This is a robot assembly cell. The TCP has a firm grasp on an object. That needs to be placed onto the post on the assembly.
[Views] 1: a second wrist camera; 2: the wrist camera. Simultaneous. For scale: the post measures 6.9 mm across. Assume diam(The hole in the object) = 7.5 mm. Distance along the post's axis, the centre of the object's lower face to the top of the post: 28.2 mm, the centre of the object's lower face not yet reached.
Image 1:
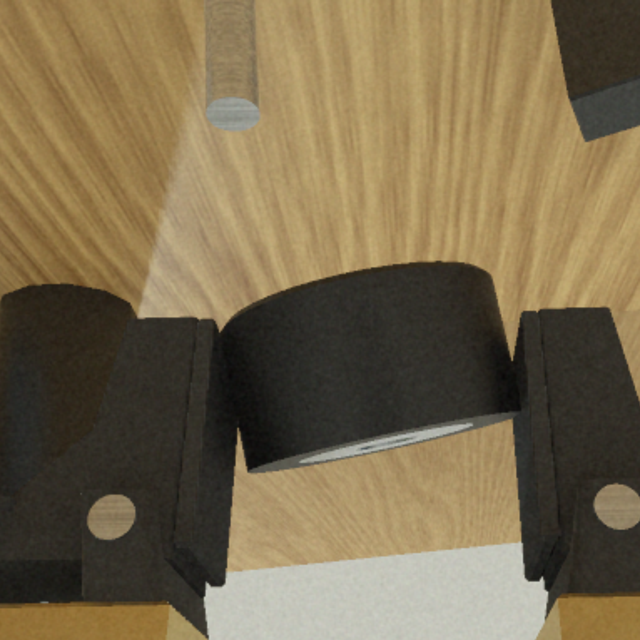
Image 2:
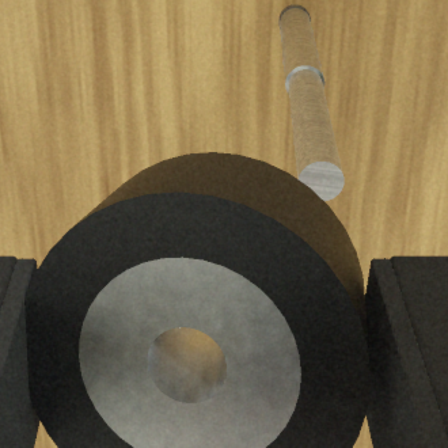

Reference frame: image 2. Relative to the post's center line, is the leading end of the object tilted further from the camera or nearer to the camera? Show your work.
Leading end at (218, 290)
10 mm back along its center line: (201, 330)
If it were straight, that would be at (213, 351)
The difference has a component of 18.6 px nearer to the camera
At about 7.87 px/mm, that's 18.6 / 7.87 = 2.4 mm
Its back end leans asin(2.4 / 10) = 14° that way, so its leading end points further from the camera
Answer: Further
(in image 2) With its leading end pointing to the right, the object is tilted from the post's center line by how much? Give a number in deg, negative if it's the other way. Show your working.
Leading end at (218, 290)
10 mm back along its center line: (201, 330)
If it were straight, that would be at (213, 351)
The difference has a component of 10.2 px to the left
At about 9.85 px/mm, that's 10.2 / 9.85 = 1.0 mm
Its back end leans asin(1.0 / 10) = 6° that way, so its leading end points to the right
Answer: 6
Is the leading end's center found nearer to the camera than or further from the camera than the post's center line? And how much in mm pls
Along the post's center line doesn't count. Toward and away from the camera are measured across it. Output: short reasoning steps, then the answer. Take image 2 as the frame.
Image 2: leading end at (218, 290), post at (321, 181)
Image 1: leading end at (356, 304), post at (233, 114)
Let g be the gap along the axis, d the offset away from image 2's camera, and s the offset to the right in image 2
s ≈ -13.8 mm
In image 2 it looks 10.5 mm out along the axis: 0.48 g + 0.87 d + 0.12 s = 10.5
In image 1 it looks 21.1 mm out along the axis: 0.79 g - 0.59 d + 0.16 s = 21.1
Solving: g = 28.3 mm, d = -1.6 mm
Answer: 1.6 mm nearer
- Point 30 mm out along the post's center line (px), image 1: (239, 327)
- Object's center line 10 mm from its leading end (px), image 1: (374, 386)
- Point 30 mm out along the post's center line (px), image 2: (342, 311)
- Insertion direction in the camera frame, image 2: [0.07, -0.40, 0.91]
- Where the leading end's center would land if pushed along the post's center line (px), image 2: (228, 174)
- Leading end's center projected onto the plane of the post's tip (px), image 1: (341, 108)
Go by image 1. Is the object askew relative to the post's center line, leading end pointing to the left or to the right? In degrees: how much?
8 degrees left
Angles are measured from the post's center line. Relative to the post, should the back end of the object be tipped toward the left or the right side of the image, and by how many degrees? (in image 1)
Toward the left side, 8 degrees
